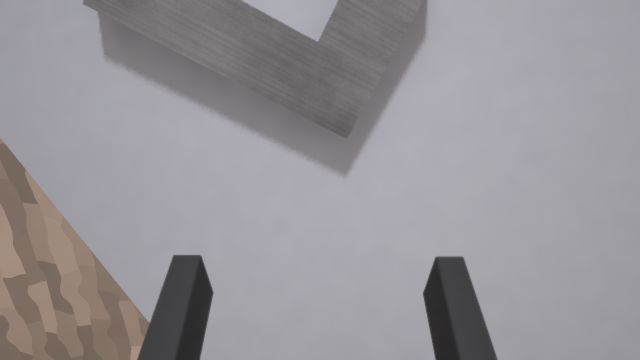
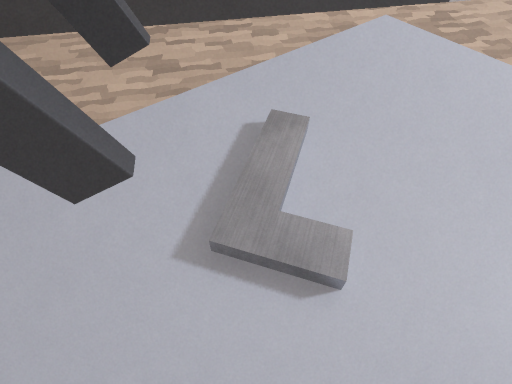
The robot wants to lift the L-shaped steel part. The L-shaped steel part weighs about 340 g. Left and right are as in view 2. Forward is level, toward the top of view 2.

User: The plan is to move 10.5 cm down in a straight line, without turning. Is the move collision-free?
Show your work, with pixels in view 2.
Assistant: Path of the gripper's tip: (120, 102) to (181, 255)
Height above the table: 8.3 cm to -2.2 cm
After 7.9 cm, a finger hits the table at (155, 294).
Answer: No
